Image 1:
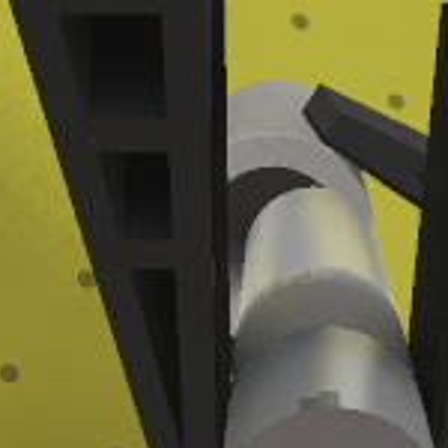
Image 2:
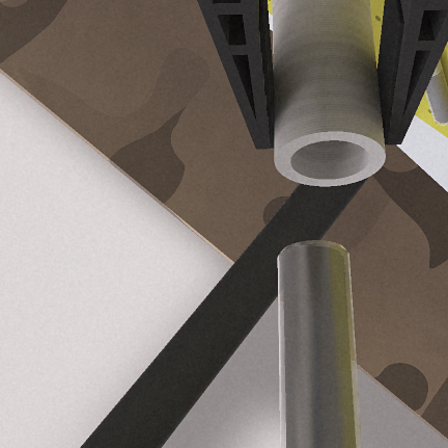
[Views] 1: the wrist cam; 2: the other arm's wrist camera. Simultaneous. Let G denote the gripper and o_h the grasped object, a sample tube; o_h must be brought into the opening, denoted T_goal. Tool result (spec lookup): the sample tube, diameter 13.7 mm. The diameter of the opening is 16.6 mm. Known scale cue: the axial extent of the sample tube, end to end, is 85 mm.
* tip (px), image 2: (313, 252)
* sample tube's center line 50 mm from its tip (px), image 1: (321, 375)
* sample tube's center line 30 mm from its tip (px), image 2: (320, 417)

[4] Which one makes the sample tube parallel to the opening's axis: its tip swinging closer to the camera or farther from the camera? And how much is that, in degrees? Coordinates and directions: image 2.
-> 0°

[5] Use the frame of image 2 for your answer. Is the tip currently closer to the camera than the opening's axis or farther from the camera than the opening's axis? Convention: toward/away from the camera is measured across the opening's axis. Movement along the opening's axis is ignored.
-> closer

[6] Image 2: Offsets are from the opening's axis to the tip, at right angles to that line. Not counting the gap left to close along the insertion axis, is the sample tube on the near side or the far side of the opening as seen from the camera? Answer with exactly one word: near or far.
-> near
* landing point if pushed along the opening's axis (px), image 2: (309, 156)
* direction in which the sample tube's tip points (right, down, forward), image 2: [-0.05, -0.90, 0.44]
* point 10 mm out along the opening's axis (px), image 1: (272, 259)
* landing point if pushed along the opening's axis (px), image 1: (310, 220)
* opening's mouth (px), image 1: (273, 242)
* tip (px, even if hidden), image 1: (312, 255)
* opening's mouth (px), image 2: (330, 161)

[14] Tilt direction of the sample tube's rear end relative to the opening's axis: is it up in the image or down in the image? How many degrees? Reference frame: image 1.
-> 0°
